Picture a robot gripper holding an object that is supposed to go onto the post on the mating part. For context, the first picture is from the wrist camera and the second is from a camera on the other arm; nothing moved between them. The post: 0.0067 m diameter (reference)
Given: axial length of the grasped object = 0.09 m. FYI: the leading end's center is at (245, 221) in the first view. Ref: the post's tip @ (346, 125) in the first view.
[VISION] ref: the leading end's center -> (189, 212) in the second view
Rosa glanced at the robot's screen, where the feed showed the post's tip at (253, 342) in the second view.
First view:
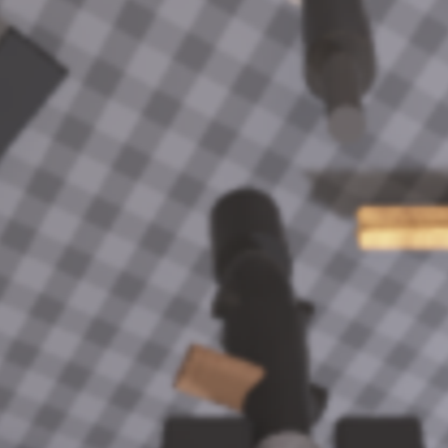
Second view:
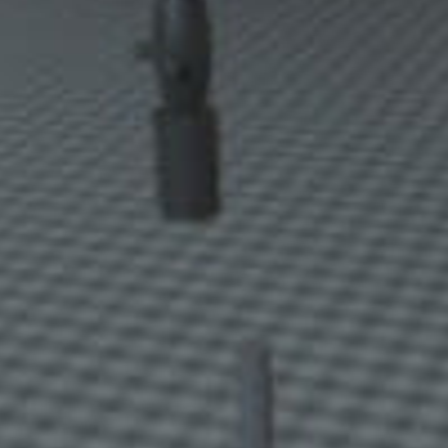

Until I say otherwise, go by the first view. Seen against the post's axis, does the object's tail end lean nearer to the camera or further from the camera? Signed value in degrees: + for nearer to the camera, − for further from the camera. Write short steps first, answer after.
If it were straight, the object would be seen about 23° from end-on
It's seen about 23° from end-on
Its tail end leans 23 - 23 = 0°
Answer: 0
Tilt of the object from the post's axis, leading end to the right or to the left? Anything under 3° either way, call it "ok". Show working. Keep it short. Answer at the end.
Leading end at (245, 221)
50 mm back along its center line: (271, 373)
If it were straight, that would be at (233, 377)
The difference has a component of 38.0 px to the right
At about 7.76 px/mm, that's 38.0 / 7.76 = 4.9 mm
Its tail end leans asin(4.9 / 50) = 6° that way, so its leading end points to the left
Answer: left
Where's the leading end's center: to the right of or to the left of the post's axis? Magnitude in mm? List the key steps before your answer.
Leading end at (245, 221), post at (346, 125)
Gap along the axis ≈ 20.6 mm
Pushed straight on, it lands at (248, 174)
Its miss has a component of 97.8 px to the left
Scale that way ≈ 5.79 px/mm
Offset = 97.8 / 5.79 = 16.9 mm
Answer: 16.9 mm left
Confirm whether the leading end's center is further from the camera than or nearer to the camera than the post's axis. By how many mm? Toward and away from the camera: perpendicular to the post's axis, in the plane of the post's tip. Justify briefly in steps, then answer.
The first view: leading end at (245, 221), post at (346, 125)
The second view: leading end at (189, 212), post at (253, 342)
Let g be the gap along the axis, d the offset away from the first view's camera, and s the offset to the right in the first view
s ≈ -16.9 mm
In the first view it looks 13.1 mm out along the axis: 0.33 g + 0.94 d + 0.11 s = 13.1
In the second view it looks 24.5 mm out along the axis: 0.94 g - 0.05 d - 0.33 s = 24.5
Solving: g = 20.6 mm, d = 8.7 mm
Answer: 8.7 mm further
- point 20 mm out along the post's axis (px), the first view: (350, 167)
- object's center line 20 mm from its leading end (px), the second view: (184, 101)
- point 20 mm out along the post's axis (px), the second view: (248, 235)
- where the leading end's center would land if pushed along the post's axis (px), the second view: (196, 317)
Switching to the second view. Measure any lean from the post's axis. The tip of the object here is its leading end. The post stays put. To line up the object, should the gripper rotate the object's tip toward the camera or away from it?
Rotate the tip 6° toward the camera.
